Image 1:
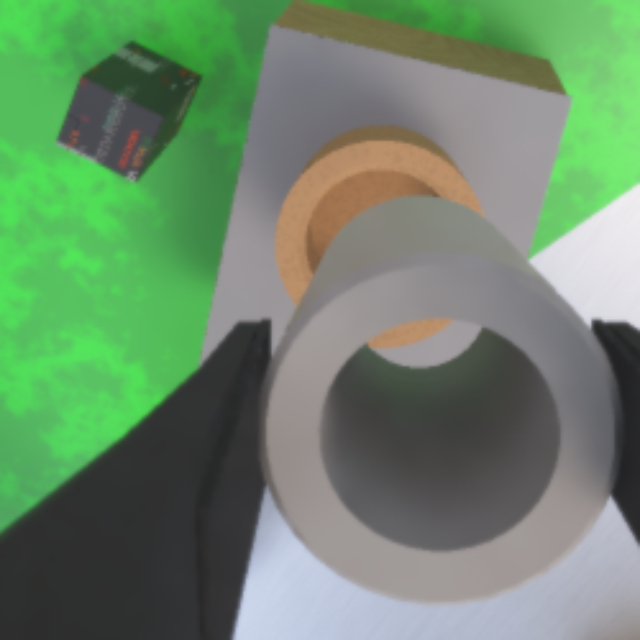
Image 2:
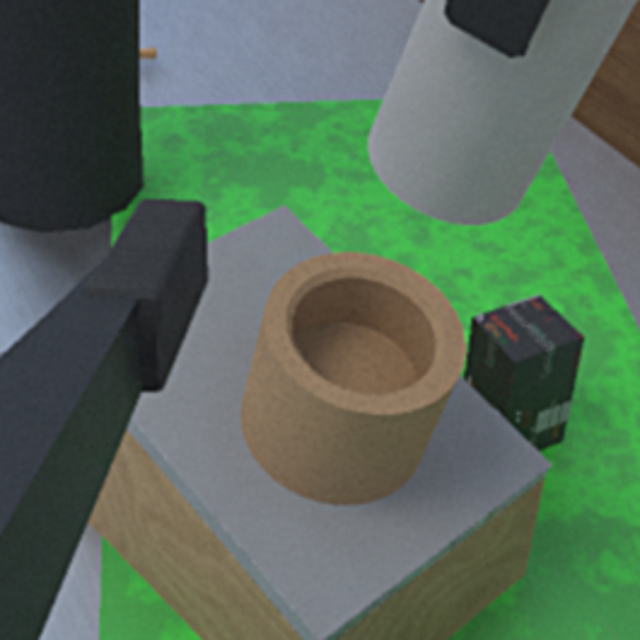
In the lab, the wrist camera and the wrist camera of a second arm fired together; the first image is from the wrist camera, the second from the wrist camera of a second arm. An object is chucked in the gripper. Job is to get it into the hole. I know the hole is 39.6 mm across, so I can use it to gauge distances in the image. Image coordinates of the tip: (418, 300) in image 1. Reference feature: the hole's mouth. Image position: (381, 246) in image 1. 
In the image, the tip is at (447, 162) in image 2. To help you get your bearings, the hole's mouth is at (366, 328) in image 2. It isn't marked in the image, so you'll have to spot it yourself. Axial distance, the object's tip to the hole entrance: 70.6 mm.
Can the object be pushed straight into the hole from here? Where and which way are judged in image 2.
No. Swing the object's rear end 4.8 degrees left, pivoting on its tip. Move the object 5.0 mm left and 8.3 mm away from the camera. Then push it straight in.
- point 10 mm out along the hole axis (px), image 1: (381, 256)
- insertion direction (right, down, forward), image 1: [0.03, -0.18, 0.98]
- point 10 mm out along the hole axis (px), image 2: (374, 304)
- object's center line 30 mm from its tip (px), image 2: (497, 60)
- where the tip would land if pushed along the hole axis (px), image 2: (375, 357)
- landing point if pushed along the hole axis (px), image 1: (406, 218)

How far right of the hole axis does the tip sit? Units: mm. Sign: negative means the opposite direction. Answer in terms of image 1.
+6.3

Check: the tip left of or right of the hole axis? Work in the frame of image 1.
right
